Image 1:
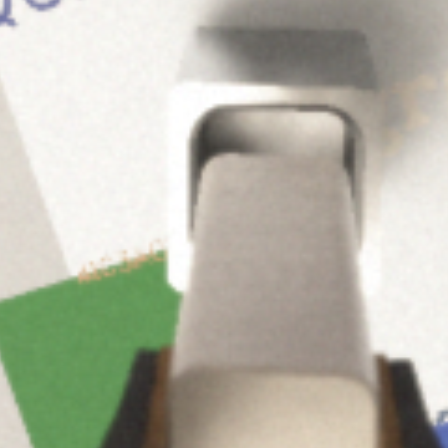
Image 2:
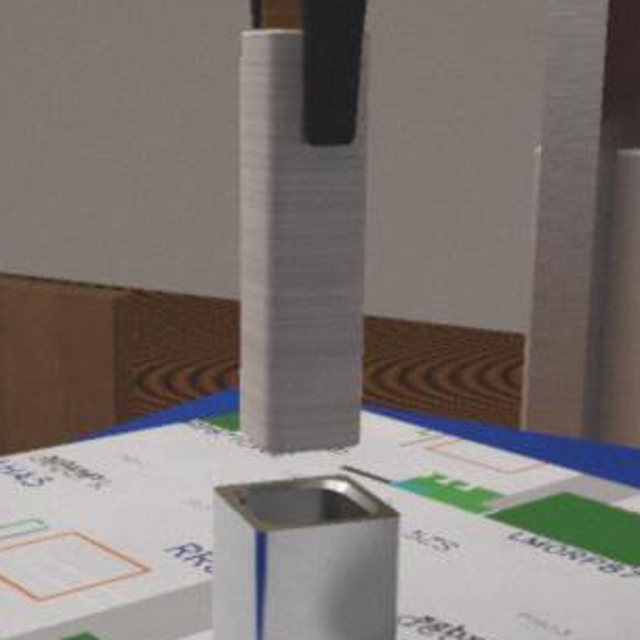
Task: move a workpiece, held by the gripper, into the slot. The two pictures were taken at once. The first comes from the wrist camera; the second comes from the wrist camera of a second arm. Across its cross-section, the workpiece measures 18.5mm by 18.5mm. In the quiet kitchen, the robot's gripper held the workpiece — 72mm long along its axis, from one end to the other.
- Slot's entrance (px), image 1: [274, 190]
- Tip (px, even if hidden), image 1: [274, 226]
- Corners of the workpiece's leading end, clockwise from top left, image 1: [205, 156], [345, 160], [343, 296], [205, 291]
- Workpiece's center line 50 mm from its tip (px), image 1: [273, 378]
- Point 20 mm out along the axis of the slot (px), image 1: [274, 236]
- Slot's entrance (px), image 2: [304, 501]
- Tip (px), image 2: [299, 438]
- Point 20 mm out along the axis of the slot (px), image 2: [306, 395]
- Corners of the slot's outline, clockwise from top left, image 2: [233, 490], [335, 479], [379, 512], [270, 524]
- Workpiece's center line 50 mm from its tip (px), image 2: [303, 160]
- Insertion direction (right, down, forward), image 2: [-0.01, 0.97, 0.23]
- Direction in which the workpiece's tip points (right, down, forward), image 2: [-0.01, 0.97, 0.23]
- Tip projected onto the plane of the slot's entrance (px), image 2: [298, 501]
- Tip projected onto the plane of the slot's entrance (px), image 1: [274, 199]

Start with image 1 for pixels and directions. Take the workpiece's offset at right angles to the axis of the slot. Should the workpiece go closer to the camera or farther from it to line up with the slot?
Closer

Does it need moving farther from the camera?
No.
